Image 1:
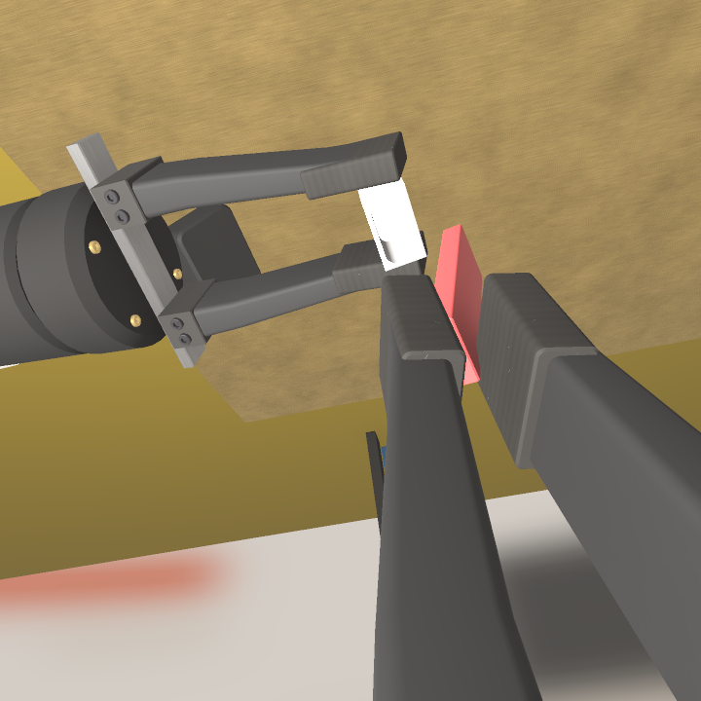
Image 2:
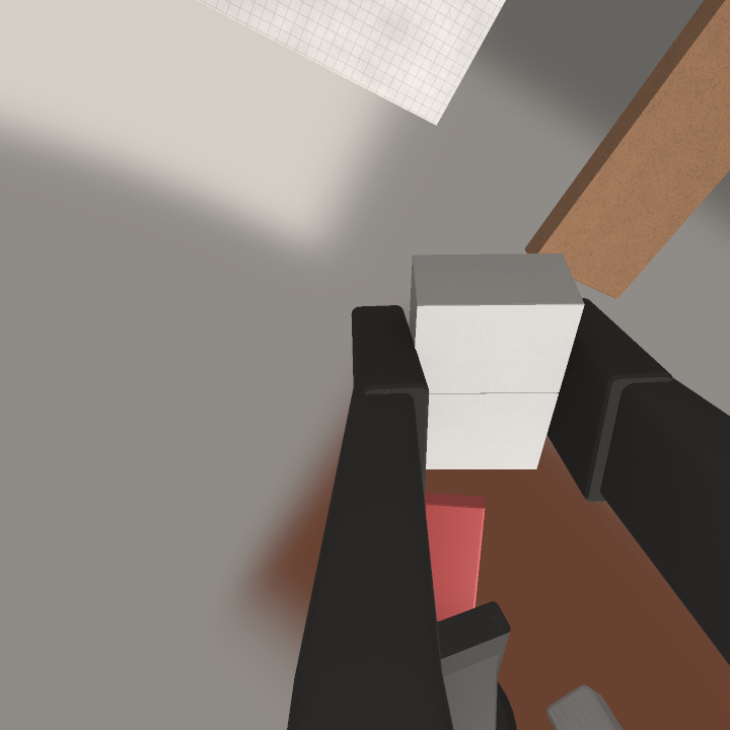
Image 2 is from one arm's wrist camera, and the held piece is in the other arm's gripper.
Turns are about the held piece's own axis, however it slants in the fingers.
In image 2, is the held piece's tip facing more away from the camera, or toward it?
toward
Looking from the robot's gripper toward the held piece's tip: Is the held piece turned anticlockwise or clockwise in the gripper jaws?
anticlockwise
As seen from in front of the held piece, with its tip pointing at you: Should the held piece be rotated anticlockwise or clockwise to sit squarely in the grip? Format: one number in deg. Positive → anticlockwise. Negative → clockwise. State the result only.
27
